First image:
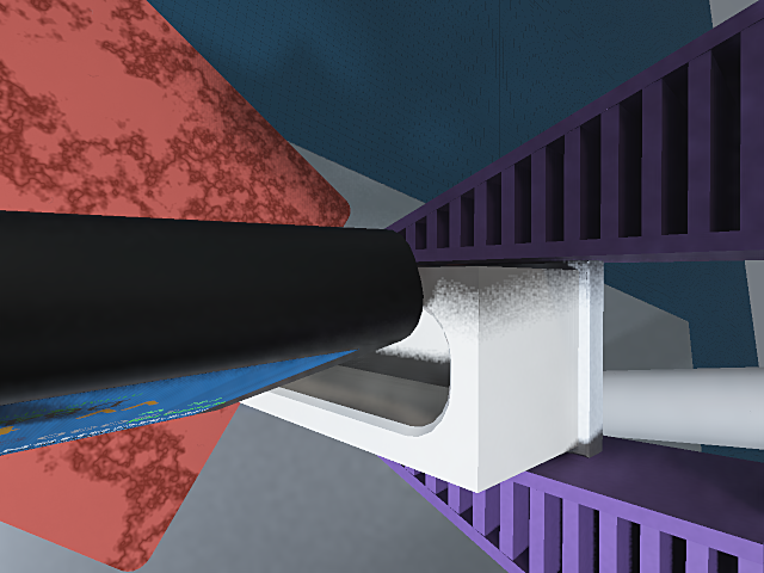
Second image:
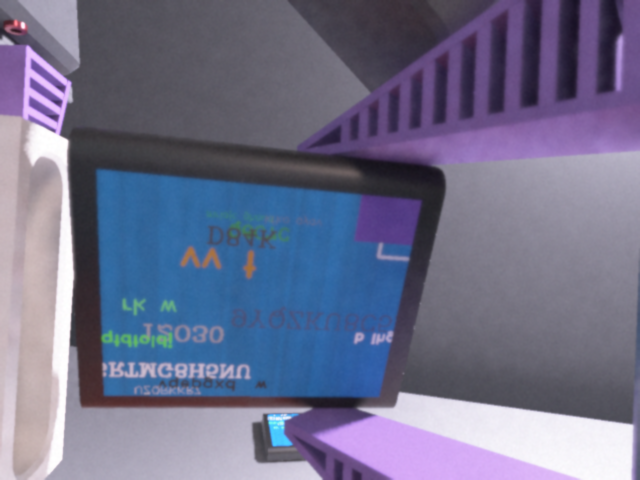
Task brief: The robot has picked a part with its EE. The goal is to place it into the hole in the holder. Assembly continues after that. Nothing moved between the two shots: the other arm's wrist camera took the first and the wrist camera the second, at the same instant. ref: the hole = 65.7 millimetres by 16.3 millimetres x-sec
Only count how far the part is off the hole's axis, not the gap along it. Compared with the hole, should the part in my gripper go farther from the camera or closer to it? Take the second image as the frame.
It should go farther from the camera.
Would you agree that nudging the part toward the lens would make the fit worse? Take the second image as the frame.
Yes
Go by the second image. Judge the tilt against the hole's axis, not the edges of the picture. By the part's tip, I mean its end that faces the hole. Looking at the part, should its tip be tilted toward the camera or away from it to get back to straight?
away
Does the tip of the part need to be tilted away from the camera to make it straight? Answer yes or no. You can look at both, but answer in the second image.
yes
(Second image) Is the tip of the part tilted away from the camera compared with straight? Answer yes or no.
no
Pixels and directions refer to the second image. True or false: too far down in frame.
False
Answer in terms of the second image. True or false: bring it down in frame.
True
